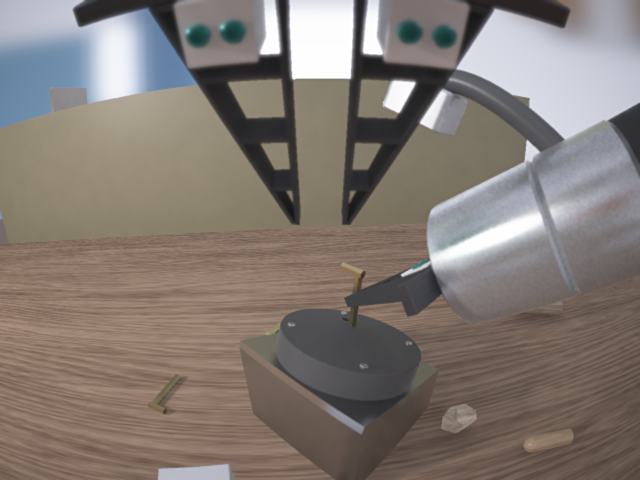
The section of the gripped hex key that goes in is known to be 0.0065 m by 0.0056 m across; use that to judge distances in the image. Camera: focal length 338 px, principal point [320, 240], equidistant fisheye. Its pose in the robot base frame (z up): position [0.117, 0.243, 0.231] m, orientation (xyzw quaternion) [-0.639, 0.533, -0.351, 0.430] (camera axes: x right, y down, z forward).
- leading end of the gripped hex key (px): [352, 324]
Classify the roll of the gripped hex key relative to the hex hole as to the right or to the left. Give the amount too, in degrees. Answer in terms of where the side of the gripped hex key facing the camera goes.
Hard to tell from this view: probably between 14 degrees left and 40 degrees right. A closer look or another angle would help.
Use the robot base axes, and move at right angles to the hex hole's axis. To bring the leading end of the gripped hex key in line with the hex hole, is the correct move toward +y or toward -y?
+y
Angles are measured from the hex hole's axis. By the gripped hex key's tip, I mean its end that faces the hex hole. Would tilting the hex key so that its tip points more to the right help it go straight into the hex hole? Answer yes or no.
no
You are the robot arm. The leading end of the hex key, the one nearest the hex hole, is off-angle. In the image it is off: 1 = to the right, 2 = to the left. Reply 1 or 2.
1
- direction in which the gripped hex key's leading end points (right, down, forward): [-0.07, 0.94, 0.34]
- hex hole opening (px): [345, 319]
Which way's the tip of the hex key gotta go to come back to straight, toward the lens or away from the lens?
Toward
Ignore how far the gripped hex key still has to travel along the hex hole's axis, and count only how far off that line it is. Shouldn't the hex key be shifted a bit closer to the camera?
No
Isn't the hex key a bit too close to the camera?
Yes
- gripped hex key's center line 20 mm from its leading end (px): [355, 301]
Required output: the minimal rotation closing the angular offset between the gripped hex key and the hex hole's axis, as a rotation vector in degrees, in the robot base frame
[6, 12, 0]
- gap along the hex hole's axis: 0.0021 m
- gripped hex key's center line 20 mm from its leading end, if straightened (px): [358, 299]
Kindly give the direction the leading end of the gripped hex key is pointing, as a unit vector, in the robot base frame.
[-0.06, 0.07, -1.00]
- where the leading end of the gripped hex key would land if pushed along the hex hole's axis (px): [351, 327]
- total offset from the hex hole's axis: 0.0146 m
